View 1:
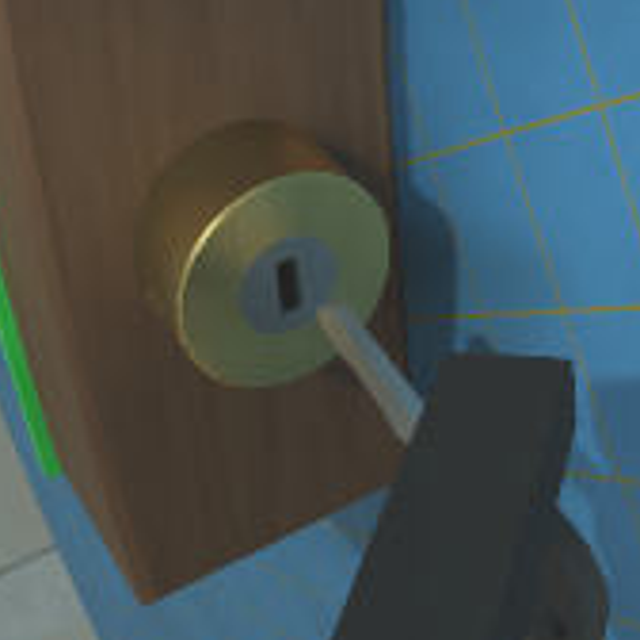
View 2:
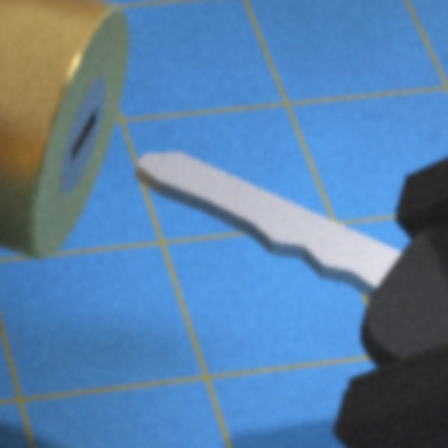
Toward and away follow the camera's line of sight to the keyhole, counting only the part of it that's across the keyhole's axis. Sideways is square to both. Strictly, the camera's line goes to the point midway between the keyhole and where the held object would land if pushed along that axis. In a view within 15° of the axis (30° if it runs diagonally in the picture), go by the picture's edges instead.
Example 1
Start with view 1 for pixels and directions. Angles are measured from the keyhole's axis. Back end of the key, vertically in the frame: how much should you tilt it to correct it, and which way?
4°, up
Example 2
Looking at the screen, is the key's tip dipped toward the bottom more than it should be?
No
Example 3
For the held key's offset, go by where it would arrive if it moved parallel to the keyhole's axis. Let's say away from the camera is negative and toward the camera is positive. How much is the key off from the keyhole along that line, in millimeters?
-0.7 mm
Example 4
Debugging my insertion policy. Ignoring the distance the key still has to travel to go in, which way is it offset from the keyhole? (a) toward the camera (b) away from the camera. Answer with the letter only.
b
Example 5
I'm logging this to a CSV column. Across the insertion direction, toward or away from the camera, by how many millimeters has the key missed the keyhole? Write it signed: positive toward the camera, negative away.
-0.7
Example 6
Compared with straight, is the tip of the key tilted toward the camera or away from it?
The tip is tilted 8° toward the camera.
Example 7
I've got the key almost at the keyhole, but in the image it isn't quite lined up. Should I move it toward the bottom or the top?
bottom
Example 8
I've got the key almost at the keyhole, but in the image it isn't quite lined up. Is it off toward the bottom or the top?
top
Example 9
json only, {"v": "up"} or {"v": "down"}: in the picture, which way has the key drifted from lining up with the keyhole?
{"v": "up"}
